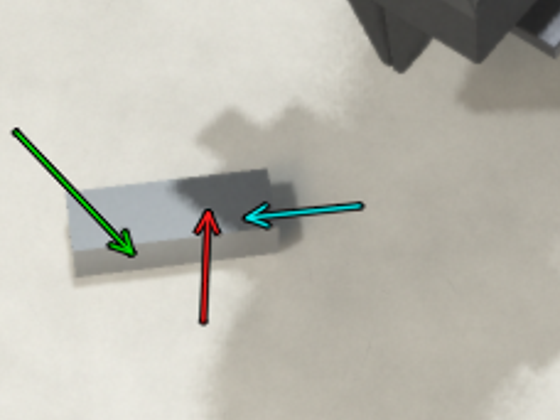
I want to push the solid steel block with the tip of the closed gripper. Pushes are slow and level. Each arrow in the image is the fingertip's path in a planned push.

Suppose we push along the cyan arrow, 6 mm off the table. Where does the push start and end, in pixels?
From [360, 206] to [247, 217]

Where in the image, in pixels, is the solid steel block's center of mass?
[171, 222]

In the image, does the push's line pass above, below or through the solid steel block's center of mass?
Through it

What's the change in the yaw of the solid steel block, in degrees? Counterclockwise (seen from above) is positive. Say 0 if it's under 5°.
0
